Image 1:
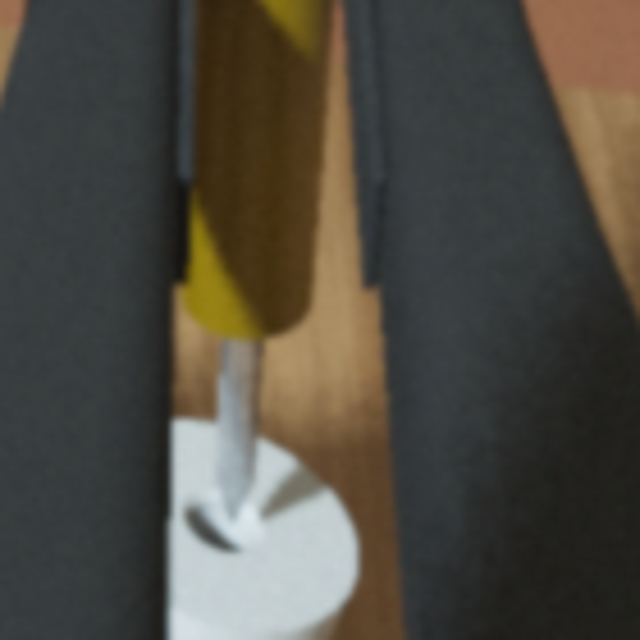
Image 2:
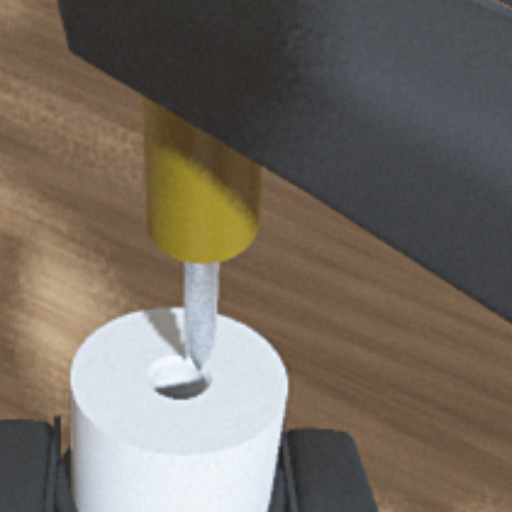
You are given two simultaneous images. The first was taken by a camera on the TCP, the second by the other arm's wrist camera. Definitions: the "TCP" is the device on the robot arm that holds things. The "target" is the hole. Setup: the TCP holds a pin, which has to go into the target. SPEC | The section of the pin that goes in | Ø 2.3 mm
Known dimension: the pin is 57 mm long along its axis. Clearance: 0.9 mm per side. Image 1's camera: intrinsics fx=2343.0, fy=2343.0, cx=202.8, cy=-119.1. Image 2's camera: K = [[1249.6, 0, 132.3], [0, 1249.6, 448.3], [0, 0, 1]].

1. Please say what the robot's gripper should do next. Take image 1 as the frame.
Tilt the pin's tail end 12.8 deg to the right and 9.5 deg further from the camera, pivoting on its tip. Move the pin 1.6 mm further from the camera. Then slide it straight in.
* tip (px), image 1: [232, 521]
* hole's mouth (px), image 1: [223, 521]
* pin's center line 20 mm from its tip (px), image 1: [248, 265]
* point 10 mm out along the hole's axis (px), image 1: [274, 395]
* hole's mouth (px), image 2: [179, 377]
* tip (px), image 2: [199, 369]
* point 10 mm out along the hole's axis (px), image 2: [186, 274]
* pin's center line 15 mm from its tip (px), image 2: [201, 247]
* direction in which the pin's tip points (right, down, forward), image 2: [0.03, 0.48, 0.88]
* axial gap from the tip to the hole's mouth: 1.6 mm
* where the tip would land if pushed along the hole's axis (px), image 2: [197, 385]
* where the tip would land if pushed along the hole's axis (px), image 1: [224, 541]
